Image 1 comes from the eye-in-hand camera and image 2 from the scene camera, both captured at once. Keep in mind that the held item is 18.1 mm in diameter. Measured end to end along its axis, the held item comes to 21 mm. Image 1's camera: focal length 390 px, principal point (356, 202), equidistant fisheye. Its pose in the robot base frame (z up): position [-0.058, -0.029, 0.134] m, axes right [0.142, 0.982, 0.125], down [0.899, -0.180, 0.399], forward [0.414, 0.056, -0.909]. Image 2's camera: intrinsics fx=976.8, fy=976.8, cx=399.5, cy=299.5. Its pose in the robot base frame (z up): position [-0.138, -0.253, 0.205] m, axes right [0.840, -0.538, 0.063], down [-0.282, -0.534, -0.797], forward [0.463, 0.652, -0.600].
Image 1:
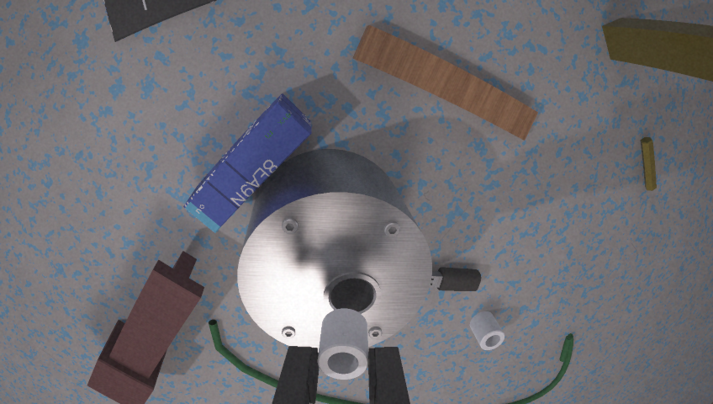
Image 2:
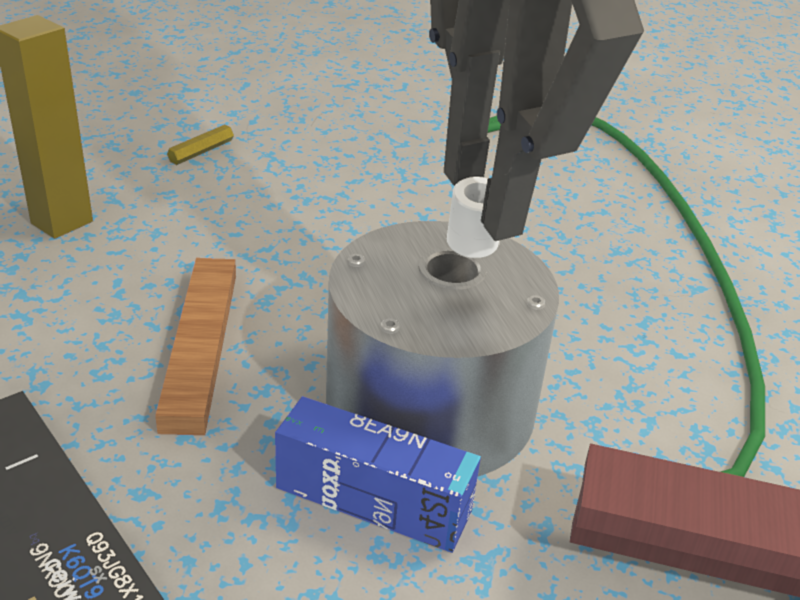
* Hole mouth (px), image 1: (352, 297)
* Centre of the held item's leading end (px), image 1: (344, 326)
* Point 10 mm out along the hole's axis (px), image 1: (355, 312)
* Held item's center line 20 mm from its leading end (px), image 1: (343, 361)
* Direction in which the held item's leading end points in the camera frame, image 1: [0.00, -0.35, 0.94]
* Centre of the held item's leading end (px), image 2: (472, 240)
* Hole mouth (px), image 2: (452, 266)
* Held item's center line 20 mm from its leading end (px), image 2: (479, 195)
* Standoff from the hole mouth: 13.5 mm
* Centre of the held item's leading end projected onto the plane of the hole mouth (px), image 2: (468, 271)
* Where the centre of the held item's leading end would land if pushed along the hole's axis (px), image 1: (341, 305)

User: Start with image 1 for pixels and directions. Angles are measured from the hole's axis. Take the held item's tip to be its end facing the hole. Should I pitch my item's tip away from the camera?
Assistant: No.

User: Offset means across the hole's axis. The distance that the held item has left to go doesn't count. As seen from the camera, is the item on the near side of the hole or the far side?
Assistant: far

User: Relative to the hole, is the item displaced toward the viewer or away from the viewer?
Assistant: Away from the viewer

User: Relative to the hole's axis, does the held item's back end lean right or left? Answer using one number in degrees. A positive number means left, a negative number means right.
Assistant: 7

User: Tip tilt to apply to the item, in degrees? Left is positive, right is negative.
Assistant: +7°

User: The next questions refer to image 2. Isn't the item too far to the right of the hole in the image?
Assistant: Yes

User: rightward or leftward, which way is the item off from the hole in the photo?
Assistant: rightward

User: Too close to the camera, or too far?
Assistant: Too close.

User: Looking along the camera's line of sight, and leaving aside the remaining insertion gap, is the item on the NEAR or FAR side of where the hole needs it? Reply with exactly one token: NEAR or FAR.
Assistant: NEAR

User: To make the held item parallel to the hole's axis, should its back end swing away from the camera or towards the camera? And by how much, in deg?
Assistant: Away, 8°

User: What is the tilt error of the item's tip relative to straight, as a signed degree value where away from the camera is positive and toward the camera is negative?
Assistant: +8°
